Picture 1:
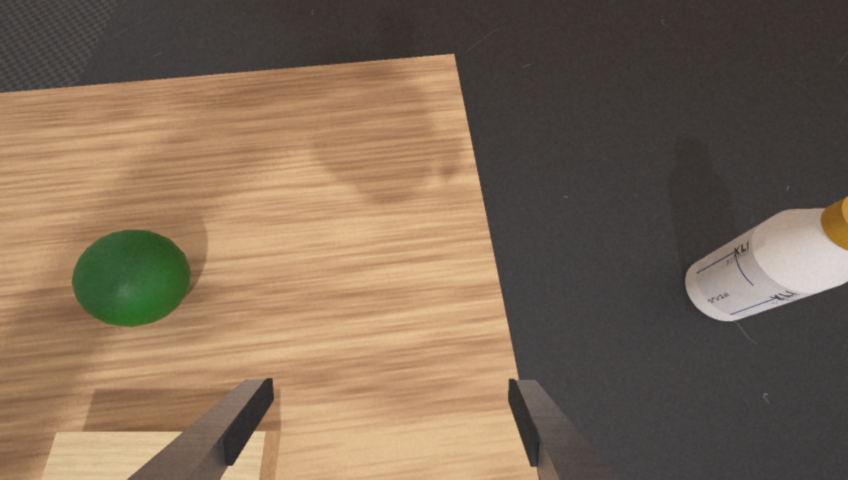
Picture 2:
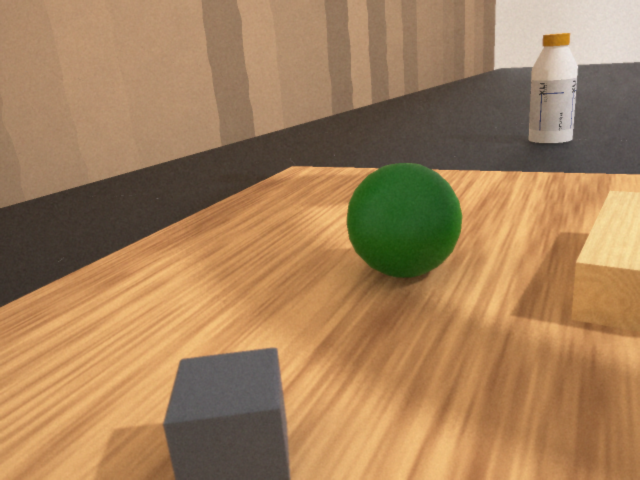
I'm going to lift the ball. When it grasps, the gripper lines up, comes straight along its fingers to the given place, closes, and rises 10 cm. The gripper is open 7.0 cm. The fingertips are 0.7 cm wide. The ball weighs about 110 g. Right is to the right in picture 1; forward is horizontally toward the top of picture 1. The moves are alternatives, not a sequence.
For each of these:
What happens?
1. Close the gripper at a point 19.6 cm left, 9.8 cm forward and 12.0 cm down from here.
It slips out as the fingers close.
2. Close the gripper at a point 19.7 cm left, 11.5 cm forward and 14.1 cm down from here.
It slips out as the fingers close.
